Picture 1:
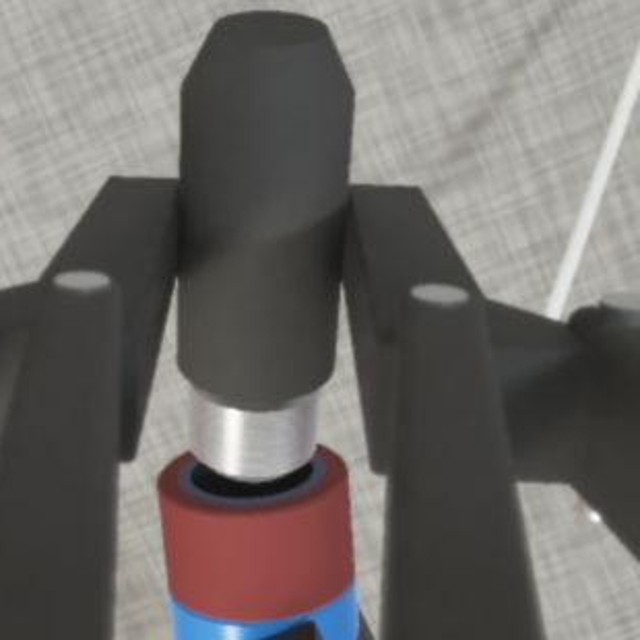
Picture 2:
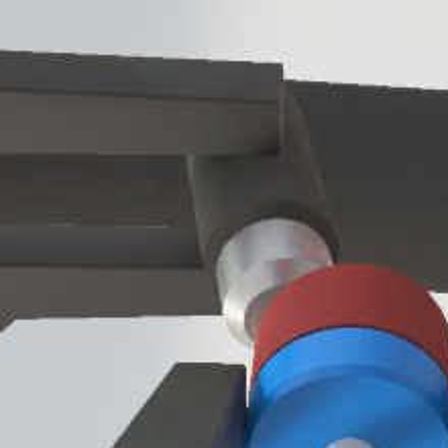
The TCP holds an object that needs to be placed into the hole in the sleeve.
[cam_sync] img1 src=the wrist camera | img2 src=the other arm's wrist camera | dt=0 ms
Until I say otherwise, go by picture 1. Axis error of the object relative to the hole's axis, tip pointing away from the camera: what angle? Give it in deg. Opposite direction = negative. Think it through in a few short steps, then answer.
If it were straight, the object would be seen about 66° from end-on
It's seen about 56° from end-on
Its rear end leans 66 - 56 = 10° closer to the camera, so its tip points farther from the camera
So: 10
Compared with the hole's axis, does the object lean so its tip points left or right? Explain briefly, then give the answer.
Tip at [251, 455]
50 mm back along its center line: [268, 77]
If it were straight, that would be at [216, 59]
The difference has a component of 48.8 px right
At about 8.88 px/mm, that's 48.8 / 8.88 = 5.5 mm
Its rear end leans asin(5.5 / 50) = 6° that way, so its tip points left
So: Left
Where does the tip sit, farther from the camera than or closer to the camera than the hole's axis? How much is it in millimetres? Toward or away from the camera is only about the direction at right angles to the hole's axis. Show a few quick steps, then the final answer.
Picture 1: tip at [251, 455], hole at [251, 472]
Picture 2: tip at [284, 318], hole at [353, 348]
Let g be the gap along the axis, d the offset away from picture 1's camera, and s the offset to the right in picture 1
s ≈ 0.1 mm
In picture 1 it looks 2.0 mm out along the axis: 0.91 g + 0.41 d = 2.0
In picture 2 it looks -9.2 mm across the axis (right is positive): 1.0 d + 0.05 s = -9.2
Solving: g = 6.3 mm, d = -9.2 mm
So: Closer, 9.2 mm
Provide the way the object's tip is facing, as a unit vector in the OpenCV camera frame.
[0.00, 0.88, 0.47]
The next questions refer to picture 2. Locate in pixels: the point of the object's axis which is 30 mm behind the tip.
[257, 195]
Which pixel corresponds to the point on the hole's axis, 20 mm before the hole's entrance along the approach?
[355, 273]
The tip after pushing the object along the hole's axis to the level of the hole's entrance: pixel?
[282, 343]
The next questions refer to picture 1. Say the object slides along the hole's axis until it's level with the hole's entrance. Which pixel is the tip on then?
[255, 501]
